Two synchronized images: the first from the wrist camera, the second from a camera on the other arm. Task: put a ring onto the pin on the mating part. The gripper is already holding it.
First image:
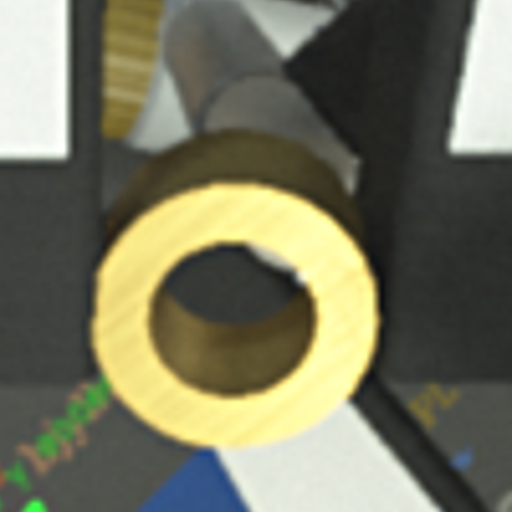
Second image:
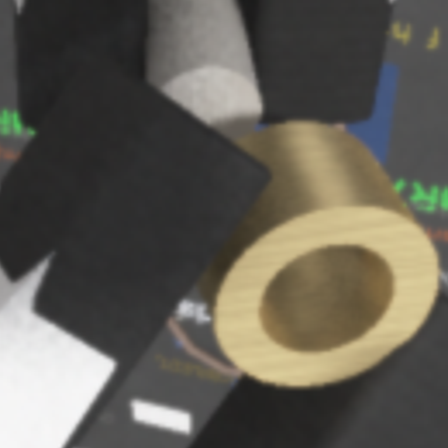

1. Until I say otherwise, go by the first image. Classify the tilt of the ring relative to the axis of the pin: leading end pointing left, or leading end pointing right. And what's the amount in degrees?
4° right

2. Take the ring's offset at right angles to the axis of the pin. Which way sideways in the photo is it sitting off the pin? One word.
left

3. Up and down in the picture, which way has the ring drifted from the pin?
Down

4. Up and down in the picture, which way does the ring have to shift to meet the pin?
Up

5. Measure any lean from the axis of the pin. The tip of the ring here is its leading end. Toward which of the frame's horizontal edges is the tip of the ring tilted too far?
Toward the top edge

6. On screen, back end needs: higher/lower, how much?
Higher, 9°

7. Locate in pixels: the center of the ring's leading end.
(233, 252)

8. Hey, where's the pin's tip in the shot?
(301, 203)

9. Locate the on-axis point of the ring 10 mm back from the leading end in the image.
(232, 314)

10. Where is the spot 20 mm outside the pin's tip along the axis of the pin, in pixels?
(339, 268)

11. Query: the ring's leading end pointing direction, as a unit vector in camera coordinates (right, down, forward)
[0.11, -0.47, 0.88]

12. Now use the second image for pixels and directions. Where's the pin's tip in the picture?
(206, 112)

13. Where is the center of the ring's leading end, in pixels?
(279, 209)

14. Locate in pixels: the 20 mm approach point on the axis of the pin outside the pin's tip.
(235, 283)

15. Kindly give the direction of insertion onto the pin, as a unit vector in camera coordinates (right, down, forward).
[0.02, -0.64, 0.77]

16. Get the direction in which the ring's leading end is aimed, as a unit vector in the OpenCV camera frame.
[-0.14, -0.57, 0.81]

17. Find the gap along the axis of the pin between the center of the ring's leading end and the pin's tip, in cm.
0.95

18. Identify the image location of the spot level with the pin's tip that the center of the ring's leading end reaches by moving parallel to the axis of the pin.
(263, 134)

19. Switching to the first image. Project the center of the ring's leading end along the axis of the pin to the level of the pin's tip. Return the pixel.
(223, 223)

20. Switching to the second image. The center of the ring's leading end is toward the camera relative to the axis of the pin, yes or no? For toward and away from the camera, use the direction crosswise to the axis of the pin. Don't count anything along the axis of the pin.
no

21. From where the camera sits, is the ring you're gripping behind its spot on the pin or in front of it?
Behind
